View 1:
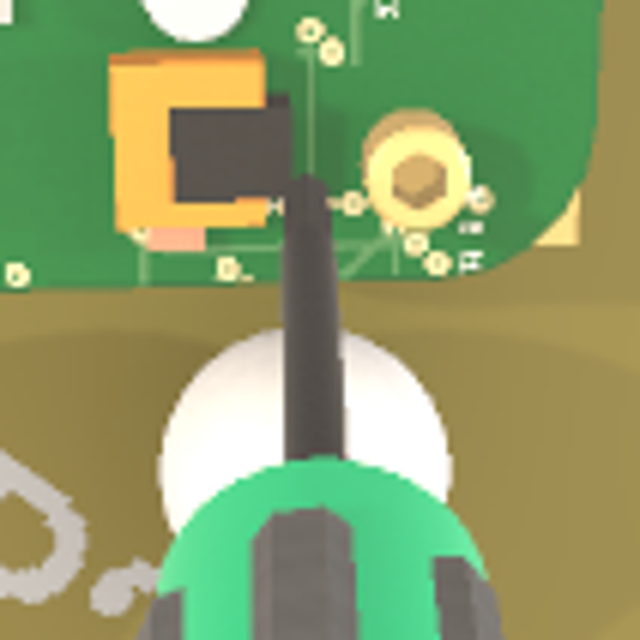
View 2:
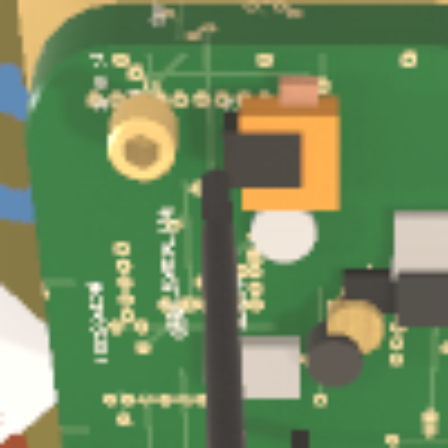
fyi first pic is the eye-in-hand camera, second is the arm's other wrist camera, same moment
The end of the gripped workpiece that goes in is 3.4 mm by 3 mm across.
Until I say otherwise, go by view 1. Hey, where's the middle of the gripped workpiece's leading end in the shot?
(306, 197)

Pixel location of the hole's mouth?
(419, 181)

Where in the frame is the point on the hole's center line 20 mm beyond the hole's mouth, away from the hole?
(453, 272)

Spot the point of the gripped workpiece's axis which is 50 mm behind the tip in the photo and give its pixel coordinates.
(319, 529)

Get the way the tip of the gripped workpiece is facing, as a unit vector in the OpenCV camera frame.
[-0.01, -0.57, 0.82]

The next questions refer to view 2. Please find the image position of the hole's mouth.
(141, 152)

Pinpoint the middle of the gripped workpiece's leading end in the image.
(216, 181)

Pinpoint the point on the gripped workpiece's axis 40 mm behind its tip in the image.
(225, 412)

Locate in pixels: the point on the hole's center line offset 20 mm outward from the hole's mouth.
(129, 265)

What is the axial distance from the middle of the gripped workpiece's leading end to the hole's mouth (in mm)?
4.7 mm

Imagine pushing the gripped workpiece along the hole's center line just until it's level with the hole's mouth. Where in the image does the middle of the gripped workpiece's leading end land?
(217, 156)

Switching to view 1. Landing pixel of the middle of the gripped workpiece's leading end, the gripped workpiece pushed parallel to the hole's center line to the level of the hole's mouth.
(301, 177)

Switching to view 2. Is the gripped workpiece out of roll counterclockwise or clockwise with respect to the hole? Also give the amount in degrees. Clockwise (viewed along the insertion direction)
Can't tell exactly from this view: somewhere between 25.0° clockwise and 4.0° counterclockwise. A closer look or another angle would help.

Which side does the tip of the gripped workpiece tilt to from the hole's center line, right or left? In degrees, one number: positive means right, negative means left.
-2.8

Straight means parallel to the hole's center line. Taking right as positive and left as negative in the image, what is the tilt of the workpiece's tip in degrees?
-2.8°

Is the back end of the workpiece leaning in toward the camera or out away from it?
toward

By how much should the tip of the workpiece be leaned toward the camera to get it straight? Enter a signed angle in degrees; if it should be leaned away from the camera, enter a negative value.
3.5°

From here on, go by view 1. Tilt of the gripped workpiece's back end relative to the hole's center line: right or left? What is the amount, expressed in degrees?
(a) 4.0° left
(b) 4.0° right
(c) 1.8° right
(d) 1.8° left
a

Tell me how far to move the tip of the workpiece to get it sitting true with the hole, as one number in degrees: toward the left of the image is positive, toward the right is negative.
4.0°
